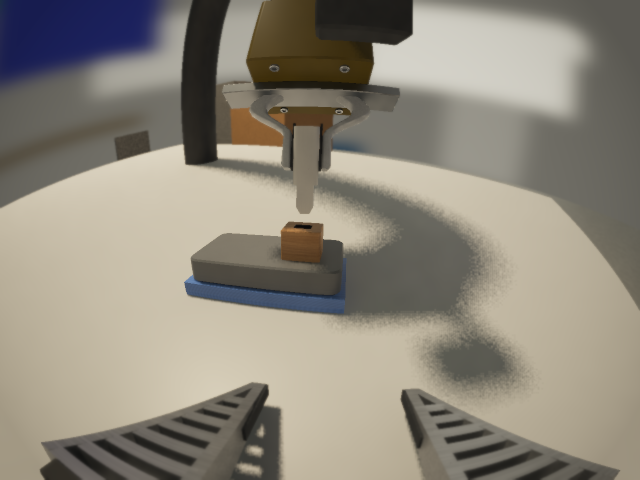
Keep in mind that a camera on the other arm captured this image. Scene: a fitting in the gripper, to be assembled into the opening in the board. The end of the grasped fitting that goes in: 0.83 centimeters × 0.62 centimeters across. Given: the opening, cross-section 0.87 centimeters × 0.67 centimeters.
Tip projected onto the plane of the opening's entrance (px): [304, 227]
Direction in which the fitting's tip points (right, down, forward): [-0.03, 0.94, 0.33]
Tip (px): [304, 213]
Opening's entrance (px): [303, 226]
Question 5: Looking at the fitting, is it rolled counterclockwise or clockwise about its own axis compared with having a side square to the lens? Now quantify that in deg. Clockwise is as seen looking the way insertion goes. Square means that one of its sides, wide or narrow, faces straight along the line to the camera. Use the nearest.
Hard to tell from this view: somewhere between 21° clockwise and 8° counterclockwise. A closer look or another angle would help.
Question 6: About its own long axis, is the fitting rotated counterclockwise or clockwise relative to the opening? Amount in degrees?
Unclear from this view: probably between 14° clockwise and 15° counterclockwise. I'd look again from closer, or from another side.
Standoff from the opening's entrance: 0.75 cm
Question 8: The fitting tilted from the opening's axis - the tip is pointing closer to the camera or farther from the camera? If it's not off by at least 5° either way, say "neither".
neither
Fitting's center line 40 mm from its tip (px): [306, 133]
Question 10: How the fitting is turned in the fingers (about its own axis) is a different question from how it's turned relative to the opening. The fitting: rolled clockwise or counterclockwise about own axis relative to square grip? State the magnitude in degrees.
Unclear from this view: somewhere between 9° clockwise and 20° counterclockwise. I'd look again from closer, or from another side.
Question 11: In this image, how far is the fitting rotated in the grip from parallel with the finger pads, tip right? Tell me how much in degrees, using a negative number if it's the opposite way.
0
